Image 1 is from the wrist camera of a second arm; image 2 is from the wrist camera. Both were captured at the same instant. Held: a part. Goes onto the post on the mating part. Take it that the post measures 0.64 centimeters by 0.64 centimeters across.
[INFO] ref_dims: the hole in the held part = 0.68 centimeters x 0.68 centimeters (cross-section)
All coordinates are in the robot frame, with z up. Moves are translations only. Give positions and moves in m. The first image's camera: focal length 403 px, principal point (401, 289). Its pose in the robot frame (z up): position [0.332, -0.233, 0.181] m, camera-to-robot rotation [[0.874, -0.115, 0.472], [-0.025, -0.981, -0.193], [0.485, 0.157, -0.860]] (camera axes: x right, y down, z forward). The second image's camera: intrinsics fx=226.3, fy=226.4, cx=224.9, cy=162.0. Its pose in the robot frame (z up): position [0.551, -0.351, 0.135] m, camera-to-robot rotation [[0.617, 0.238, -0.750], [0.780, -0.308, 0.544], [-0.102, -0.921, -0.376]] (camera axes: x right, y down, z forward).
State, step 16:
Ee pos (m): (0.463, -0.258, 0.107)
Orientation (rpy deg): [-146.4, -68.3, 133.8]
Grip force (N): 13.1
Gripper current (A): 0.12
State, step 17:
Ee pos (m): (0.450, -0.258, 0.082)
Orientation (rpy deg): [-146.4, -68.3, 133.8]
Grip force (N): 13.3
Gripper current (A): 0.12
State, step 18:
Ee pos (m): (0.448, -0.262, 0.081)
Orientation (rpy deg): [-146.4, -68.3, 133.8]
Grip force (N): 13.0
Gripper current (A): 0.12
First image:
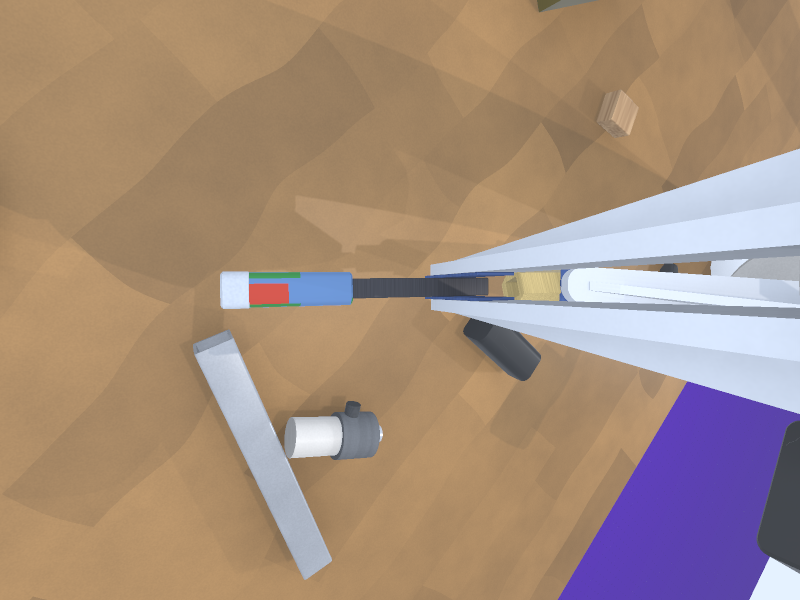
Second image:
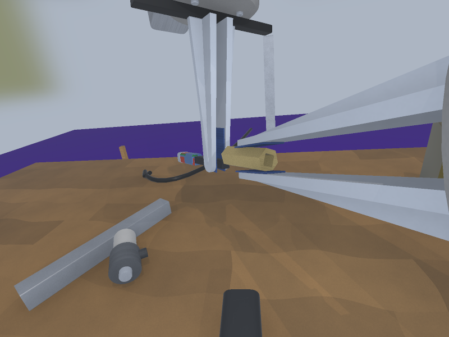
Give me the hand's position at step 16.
(0.463, -0.258, 0.107)
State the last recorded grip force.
13.0 N
